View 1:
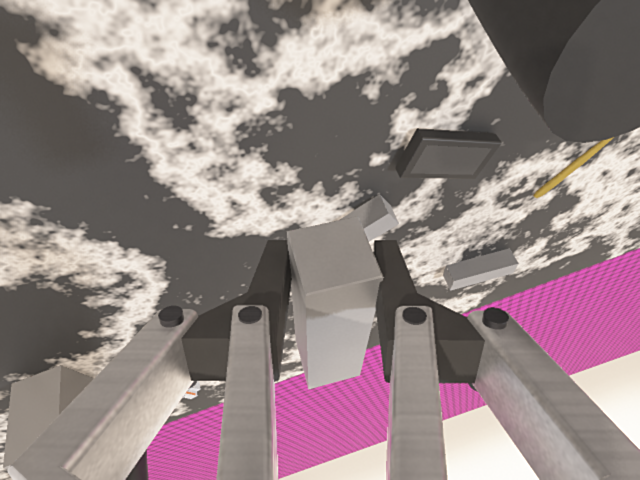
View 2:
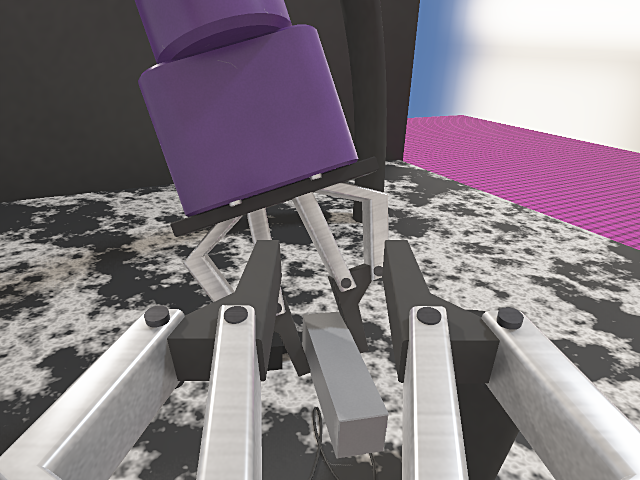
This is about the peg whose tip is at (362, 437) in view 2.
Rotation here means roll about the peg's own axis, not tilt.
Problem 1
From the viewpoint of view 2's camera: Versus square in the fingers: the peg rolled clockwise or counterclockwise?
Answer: Clockwise
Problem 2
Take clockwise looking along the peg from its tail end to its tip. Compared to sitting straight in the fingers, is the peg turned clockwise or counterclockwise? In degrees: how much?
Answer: Counterclockwise, 16°
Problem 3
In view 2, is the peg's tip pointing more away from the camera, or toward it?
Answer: Toward
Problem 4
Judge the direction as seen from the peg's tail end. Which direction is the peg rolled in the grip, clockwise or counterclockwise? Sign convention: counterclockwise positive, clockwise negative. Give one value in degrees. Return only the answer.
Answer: 16
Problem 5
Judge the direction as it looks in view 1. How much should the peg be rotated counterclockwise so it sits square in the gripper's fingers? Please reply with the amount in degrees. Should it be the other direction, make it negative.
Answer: -16
